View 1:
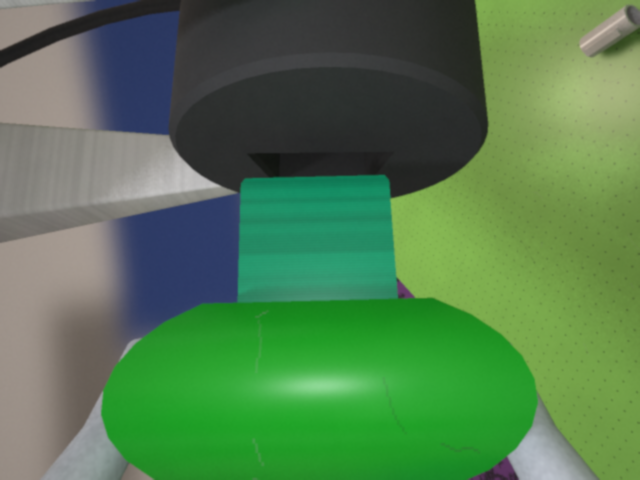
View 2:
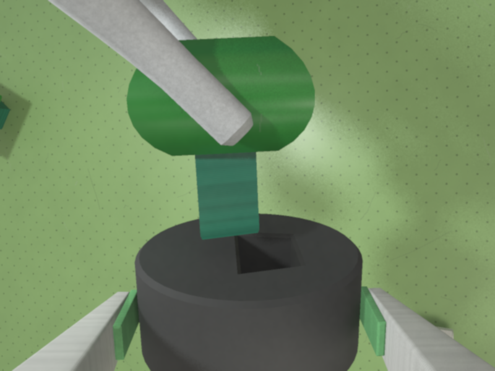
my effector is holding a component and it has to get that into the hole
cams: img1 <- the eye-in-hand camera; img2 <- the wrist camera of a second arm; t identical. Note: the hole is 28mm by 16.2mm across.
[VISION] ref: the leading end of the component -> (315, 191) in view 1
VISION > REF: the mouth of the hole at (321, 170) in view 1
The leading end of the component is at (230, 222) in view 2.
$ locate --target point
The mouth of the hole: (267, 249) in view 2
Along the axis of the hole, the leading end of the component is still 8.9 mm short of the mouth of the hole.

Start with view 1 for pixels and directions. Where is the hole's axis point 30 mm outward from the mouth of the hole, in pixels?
(321, 303)

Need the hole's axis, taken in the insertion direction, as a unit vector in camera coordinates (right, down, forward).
[0.00, -0.97, 0.23]

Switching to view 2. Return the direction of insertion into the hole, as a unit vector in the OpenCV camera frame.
[0.01, 0.96, 0.27]

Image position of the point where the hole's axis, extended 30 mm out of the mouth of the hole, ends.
(267, 145)

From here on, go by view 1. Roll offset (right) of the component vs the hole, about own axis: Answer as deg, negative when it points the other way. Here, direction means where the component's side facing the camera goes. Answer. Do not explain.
1.4

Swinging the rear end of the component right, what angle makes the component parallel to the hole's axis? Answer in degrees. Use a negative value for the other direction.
-1.5

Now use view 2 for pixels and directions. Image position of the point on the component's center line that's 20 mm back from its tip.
(226, 151)

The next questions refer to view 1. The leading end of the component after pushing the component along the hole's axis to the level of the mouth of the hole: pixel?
(315, 149)

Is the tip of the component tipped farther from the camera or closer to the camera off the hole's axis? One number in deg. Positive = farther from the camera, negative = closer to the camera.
1.8

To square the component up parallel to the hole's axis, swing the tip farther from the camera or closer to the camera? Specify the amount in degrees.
1.8° closer

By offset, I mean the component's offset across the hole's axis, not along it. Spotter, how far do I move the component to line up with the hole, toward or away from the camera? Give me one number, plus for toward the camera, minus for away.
-10 mm

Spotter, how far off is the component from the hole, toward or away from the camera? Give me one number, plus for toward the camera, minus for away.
+10 mm

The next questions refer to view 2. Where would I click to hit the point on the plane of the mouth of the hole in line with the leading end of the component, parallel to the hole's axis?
(231, 252)

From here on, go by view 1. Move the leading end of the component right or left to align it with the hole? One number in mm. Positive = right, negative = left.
1

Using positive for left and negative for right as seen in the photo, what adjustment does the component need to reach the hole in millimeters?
-1 mm
